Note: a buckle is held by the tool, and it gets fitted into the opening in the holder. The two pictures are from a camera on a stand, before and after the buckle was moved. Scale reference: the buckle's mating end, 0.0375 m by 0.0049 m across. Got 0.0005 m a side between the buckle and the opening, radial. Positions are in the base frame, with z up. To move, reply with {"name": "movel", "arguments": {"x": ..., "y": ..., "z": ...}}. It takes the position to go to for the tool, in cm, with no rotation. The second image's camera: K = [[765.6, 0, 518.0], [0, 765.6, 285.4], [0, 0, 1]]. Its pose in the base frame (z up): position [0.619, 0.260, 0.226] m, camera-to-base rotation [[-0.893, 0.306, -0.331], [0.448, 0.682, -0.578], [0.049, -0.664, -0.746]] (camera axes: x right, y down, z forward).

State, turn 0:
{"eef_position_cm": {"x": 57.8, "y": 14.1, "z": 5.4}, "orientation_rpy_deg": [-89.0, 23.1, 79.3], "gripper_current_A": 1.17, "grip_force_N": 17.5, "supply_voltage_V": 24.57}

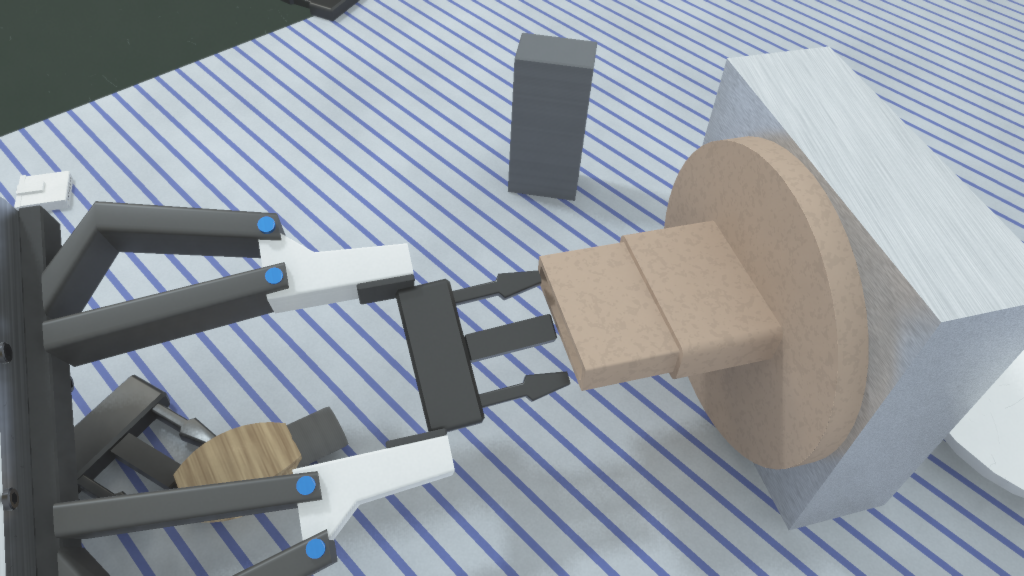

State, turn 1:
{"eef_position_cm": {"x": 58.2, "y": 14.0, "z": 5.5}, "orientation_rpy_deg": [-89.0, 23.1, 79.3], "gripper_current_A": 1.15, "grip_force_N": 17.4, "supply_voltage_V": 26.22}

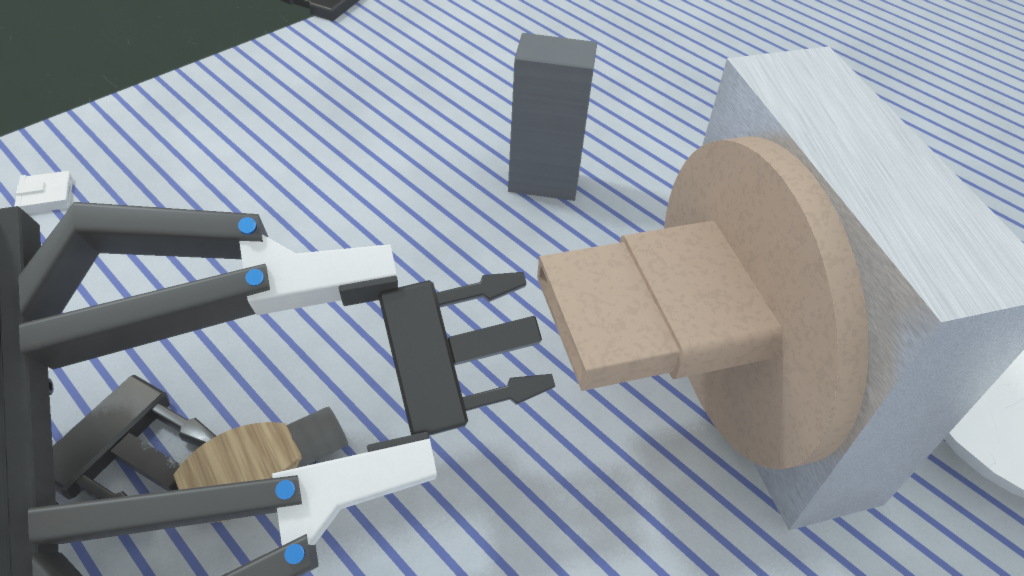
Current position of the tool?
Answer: {"x": 58.2, "y": 14.0, "z": 5.5}
